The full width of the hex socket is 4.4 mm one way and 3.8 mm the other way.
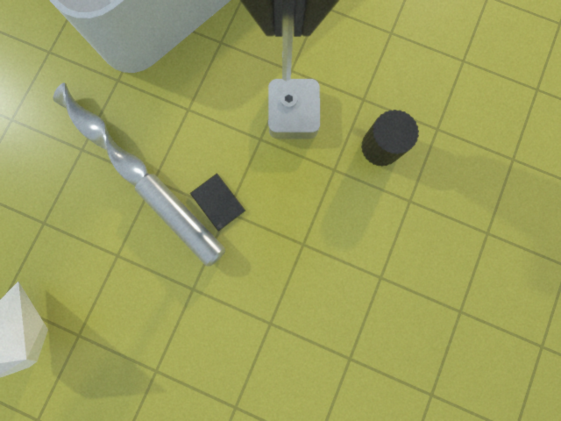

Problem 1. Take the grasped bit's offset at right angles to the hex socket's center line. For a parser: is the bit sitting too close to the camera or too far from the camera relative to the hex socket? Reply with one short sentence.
It is too far from the camera.
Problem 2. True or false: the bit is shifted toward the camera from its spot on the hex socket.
False
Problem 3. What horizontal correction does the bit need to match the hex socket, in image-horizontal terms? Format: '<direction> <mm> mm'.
right 1.6 mm
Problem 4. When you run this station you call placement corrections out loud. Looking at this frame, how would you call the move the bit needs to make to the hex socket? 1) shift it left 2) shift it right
2
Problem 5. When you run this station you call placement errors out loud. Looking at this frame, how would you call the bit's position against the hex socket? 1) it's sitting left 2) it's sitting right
1
